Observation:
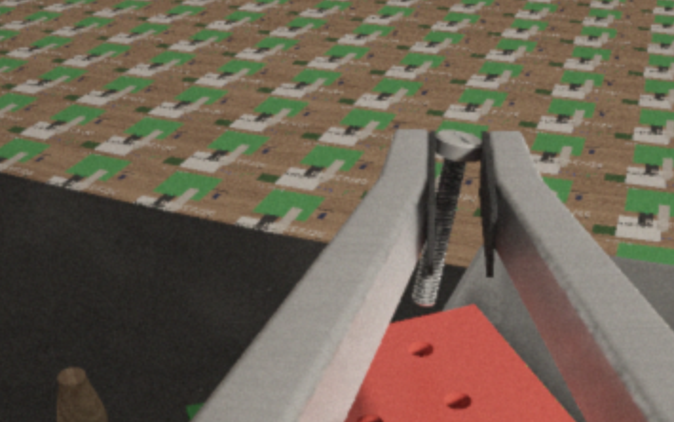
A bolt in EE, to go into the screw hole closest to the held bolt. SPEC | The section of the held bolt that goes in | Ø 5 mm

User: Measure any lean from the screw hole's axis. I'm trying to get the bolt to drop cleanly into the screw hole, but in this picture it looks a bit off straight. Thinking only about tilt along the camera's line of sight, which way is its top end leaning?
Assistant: Away from the camera
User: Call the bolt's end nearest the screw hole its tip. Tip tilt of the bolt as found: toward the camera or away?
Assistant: As found, the tip is tilted 8° toward the camera.
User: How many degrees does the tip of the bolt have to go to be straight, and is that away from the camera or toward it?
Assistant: 8°, away from the camera
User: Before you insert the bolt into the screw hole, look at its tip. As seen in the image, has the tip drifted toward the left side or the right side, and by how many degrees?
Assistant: The left side, 11 degrees
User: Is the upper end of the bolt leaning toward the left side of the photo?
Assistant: No
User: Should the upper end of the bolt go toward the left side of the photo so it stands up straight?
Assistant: Yes
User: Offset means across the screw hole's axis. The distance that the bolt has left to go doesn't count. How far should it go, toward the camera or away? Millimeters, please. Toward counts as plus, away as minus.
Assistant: +3.6 mm
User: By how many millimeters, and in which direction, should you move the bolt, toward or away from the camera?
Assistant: 3.6 mm toward the camera
